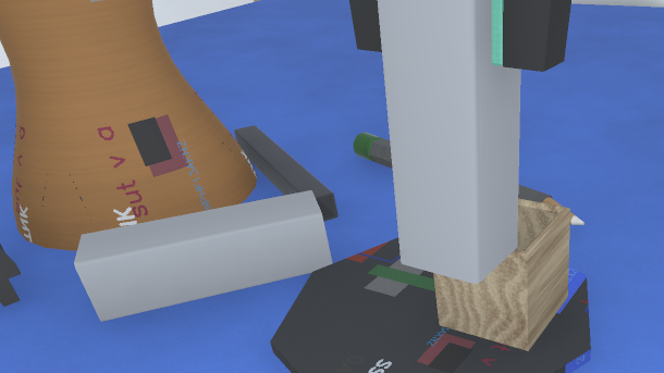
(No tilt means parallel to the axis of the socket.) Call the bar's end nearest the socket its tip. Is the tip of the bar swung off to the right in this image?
No.

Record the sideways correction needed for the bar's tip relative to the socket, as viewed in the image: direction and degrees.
Right, 2°

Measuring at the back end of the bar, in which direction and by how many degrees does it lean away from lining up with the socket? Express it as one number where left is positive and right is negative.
-2°

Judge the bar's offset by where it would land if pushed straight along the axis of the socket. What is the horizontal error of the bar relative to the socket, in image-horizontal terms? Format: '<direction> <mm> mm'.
left 10.3 mm

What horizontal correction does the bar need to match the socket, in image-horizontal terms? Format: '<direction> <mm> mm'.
right 10.3 mm

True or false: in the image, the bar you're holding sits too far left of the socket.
True

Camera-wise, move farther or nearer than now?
Farther

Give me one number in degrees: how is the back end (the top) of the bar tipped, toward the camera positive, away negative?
-2°

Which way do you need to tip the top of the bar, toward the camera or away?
toward

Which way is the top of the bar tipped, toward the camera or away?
away
